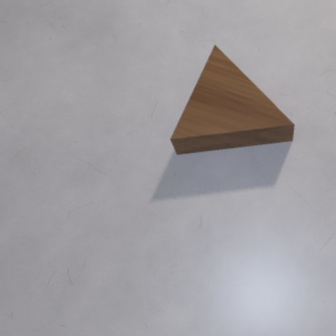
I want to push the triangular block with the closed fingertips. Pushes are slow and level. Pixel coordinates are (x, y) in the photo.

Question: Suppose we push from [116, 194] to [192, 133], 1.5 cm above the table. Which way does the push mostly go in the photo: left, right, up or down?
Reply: right

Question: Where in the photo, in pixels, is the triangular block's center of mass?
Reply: [228, 110]

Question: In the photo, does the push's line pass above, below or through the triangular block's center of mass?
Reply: Through it

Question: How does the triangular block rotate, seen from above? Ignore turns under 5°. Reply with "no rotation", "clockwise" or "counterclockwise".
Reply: no rotation
